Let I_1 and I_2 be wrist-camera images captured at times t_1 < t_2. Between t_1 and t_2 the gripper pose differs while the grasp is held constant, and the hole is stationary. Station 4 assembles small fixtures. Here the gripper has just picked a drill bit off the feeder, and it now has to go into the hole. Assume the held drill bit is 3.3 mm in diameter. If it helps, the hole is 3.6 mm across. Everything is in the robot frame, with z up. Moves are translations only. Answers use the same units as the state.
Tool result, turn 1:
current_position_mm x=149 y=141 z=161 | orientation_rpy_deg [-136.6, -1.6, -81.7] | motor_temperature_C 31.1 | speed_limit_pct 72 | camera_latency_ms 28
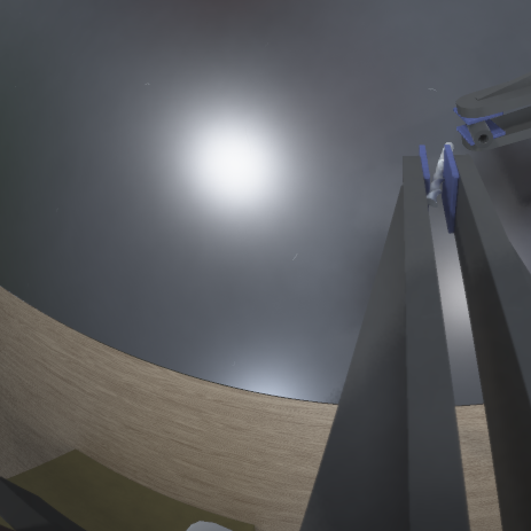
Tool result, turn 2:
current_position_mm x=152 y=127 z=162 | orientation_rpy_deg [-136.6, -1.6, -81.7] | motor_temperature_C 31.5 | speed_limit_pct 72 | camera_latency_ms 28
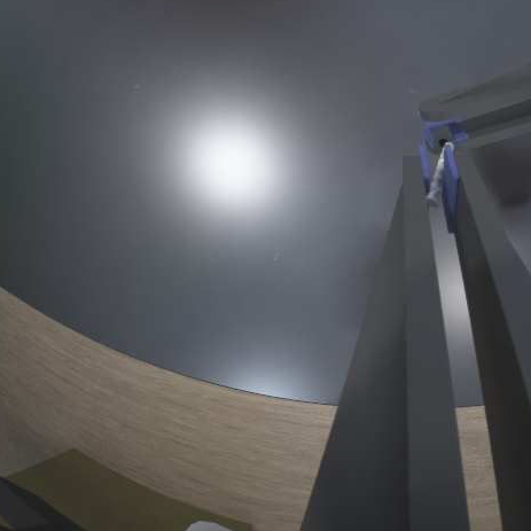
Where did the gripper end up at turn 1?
x=149 y=141 z=161

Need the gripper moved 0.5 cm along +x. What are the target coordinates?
x=157 y=127 z=162
